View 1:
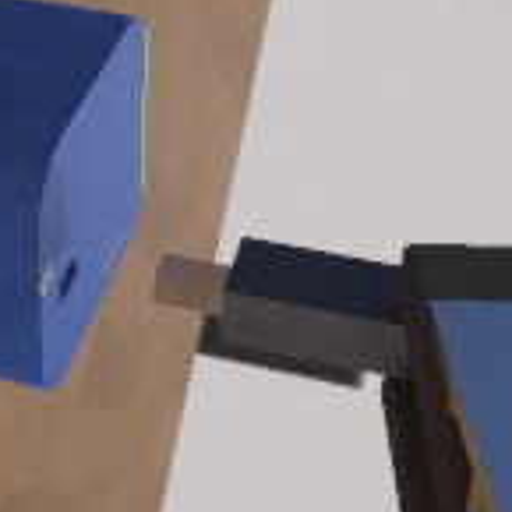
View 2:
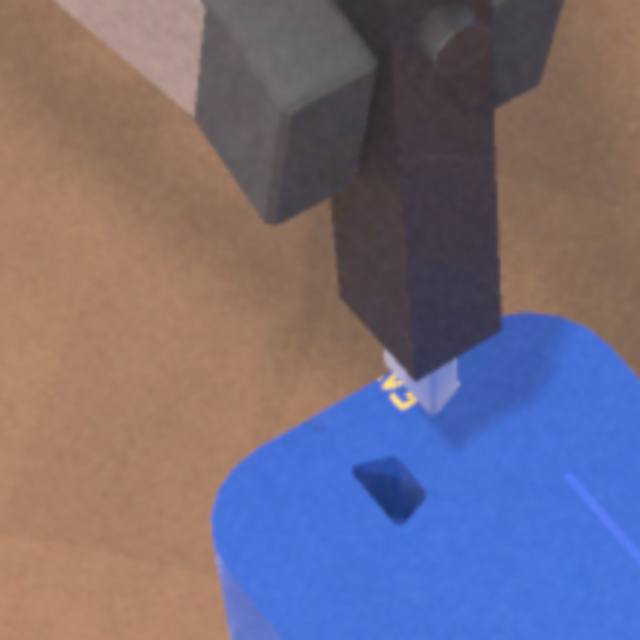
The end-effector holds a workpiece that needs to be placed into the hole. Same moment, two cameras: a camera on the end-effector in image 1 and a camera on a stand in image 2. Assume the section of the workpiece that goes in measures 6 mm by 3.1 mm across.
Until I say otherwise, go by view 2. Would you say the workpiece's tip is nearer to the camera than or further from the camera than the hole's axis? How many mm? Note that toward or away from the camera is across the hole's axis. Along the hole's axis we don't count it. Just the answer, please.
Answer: further, 1.7 mm
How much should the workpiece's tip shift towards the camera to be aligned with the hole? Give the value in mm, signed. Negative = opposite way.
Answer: 1.7
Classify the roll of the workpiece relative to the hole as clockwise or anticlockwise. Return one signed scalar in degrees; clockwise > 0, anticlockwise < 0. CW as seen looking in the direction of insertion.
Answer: -1.4
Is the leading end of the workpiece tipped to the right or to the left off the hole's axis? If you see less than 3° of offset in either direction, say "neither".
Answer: neither
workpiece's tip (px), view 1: (159, 274)
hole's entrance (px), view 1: (68, 279)
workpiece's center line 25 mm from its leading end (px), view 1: (392, 320)
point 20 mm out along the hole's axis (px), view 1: (245, 317)
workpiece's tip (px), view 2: (425, 379)
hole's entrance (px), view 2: (392, 486)
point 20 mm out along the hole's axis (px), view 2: (375, 320)
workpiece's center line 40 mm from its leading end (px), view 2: (399, 6)
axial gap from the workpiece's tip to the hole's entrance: 10.3 mm
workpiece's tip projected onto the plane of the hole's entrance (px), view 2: (432, 463)
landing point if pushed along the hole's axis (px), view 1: (67, 255)
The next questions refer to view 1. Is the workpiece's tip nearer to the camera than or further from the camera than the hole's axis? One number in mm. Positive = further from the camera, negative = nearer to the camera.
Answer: -2.3
